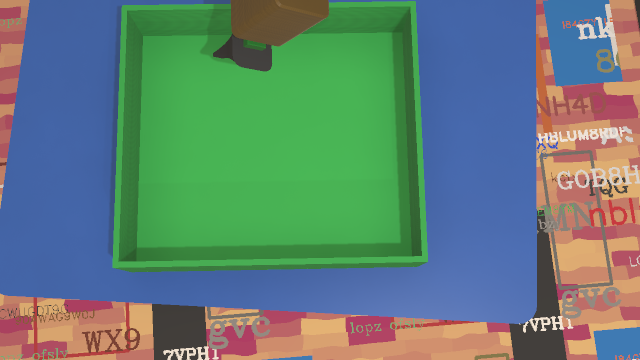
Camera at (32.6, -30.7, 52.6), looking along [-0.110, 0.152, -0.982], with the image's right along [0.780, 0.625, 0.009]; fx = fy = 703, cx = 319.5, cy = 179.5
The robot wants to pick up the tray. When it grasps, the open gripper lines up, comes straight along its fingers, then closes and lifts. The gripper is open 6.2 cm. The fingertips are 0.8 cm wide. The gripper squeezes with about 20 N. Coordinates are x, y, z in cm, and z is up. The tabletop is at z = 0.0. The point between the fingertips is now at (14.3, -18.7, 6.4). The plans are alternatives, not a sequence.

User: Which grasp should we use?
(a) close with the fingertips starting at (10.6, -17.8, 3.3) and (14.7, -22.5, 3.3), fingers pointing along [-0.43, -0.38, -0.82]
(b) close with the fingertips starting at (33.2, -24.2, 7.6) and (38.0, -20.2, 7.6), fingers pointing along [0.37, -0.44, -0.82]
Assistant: (a)

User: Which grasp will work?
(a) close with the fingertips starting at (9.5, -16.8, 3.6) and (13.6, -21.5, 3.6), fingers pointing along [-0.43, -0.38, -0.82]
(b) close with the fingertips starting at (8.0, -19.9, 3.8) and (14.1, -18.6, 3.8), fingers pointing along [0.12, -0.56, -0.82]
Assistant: (a)

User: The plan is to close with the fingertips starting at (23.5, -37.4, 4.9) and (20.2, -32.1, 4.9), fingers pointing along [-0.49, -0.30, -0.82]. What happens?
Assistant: It swings in the fingers, since they grip too far from its center of mass.

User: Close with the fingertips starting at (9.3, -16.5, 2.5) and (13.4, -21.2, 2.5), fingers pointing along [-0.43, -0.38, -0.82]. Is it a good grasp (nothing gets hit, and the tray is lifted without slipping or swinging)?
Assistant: Yes.

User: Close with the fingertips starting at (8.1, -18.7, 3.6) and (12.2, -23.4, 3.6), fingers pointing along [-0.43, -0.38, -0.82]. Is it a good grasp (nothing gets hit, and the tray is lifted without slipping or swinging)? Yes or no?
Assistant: Yes
